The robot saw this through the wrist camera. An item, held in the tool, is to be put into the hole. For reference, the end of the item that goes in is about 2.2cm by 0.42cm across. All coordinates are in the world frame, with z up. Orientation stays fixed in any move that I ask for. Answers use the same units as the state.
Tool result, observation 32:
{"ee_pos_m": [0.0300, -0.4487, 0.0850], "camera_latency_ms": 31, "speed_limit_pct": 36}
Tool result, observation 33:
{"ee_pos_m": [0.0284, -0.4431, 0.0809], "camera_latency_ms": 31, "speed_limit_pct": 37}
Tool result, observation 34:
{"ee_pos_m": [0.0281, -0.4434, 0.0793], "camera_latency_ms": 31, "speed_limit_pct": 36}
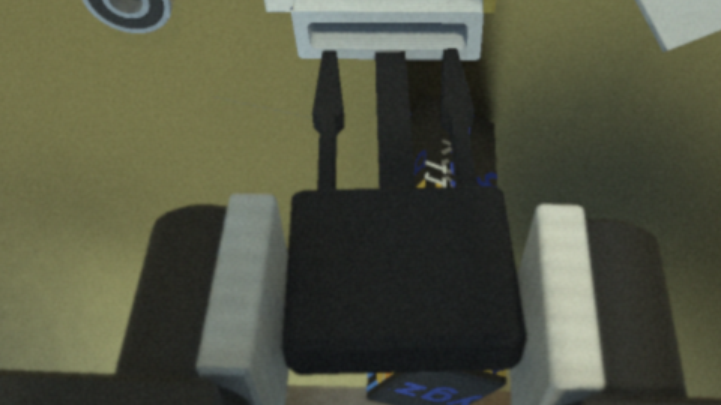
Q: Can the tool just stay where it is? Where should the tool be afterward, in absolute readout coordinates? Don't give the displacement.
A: [0.0281, -0.4434, 0.0793]
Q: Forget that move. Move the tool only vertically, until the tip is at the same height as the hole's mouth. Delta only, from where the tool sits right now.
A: [0.0000, 0.0000, -0.0010]
